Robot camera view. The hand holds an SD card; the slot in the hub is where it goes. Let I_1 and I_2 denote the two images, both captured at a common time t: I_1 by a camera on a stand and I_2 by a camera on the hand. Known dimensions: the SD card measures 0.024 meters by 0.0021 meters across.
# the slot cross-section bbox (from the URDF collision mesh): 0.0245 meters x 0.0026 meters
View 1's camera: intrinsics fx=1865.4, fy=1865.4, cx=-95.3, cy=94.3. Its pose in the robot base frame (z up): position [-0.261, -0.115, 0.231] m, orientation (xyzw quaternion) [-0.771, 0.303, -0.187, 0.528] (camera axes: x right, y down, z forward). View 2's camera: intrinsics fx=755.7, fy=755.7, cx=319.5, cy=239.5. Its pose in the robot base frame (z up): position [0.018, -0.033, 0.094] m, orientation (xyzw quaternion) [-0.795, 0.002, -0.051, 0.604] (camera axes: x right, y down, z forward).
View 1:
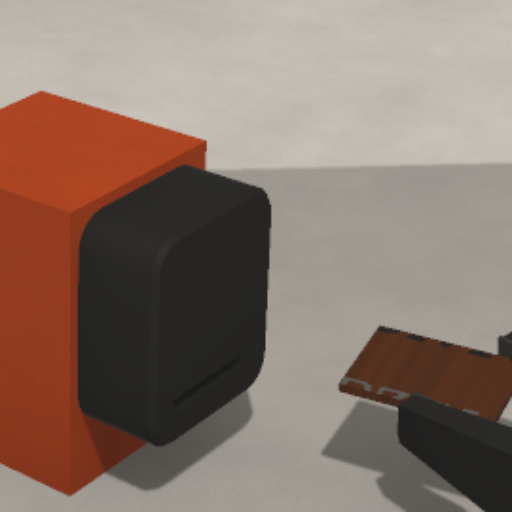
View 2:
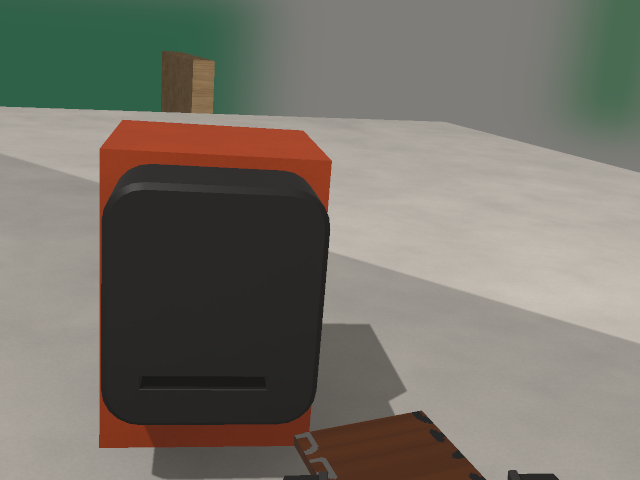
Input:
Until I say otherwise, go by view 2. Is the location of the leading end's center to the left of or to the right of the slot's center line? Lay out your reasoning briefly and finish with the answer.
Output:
Leading end at (359, 426), slot at (204, 383)
Gap along the axis ≈ 20.0 mm
Pushed straight in, it lands at (339, 376)
Its miss has a component of 133.7 px to the right
Scale that way ≈ 5.08 px/mm
Offset = 133.7 / 5.08 = 26.3 mm
So: Right
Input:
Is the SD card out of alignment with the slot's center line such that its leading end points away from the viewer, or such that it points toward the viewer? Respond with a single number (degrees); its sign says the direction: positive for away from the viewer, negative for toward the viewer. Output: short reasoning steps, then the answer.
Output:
Leading end at (359, 426)
10 mm back along its center line: (382, 457)
If it were straight, that would be at (371, 458)
The difference has a component of 2.3 px away from the viewer
At about 5.31 px/mm, that's 2.3 / 5.31 = 0.4 mm
Its rear end leans asin(0.4 / 10) = 2° that way, so its leading end points toward the viewer
So: -2
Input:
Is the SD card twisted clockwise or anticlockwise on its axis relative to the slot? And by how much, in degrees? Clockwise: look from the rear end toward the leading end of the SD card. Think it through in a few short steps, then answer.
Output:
Across its leading end, its midline runs from (293, 439) to (421, 415)
Matched to the slot, that would run from (293, 433) to (420, 420)
So it's rolled about 5° anticlockwise
So: 5° anticlockwise
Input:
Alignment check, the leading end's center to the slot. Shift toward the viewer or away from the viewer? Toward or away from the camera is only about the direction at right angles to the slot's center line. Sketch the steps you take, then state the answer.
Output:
View 2: leading end at (359, 426), slot at (204, 383)
View 1: leading end at (359, 357), slot at (208, 382)
Let g be the gap along the axis, d the offset away from view 2's camera, and s the offset to the right in view 2
s ≈ 26.3 mm
In view 2 it looks 8.6 mm out along the axis: 0.45 g + 0.88 d - 0.17 s = 8.6
In view 1 it looks 27.5 mm out along the axis: 0.88 g + 0.36 d + 0.31 s = 27.5
Solving: g = 20.1 mm, d = 4.6 mm
So: Toward
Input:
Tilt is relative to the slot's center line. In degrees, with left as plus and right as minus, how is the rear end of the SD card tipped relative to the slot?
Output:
-10°
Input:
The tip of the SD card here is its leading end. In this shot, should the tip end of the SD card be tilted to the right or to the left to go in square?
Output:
It should be tilted to the right.
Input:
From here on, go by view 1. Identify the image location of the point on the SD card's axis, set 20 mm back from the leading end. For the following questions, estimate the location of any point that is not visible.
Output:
(451, 381)
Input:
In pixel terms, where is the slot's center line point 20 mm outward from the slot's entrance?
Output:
(290, 415)
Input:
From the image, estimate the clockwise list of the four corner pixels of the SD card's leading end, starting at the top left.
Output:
(379, 325), (378, 333), (338, 391), (338, 383)
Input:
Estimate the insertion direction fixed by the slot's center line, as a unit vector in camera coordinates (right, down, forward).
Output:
[-0.73, -0.24, 0.65]
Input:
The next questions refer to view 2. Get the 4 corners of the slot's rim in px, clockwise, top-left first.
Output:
(139, 376), (267, 377), (266, 389), (139, 389)
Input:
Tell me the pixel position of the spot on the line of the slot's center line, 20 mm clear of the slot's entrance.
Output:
(204, 436)
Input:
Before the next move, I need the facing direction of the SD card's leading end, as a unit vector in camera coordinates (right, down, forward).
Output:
[-0.33, -0.28, 0.90]
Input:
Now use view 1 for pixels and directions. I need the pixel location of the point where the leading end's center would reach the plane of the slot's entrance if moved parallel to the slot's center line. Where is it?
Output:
(279, 327)
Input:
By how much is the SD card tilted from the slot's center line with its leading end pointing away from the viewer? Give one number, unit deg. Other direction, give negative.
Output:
-9
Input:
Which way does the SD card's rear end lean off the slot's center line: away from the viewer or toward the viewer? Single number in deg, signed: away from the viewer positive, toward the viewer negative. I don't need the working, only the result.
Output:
9
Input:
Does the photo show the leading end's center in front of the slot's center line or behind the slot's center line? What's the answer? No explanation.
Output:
Behind
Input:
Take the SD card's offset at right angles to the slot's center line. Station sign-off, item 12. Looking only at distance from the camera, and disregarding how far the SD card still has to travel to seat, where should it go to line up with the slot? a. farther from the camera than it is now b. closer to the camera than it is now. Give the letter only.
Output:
b
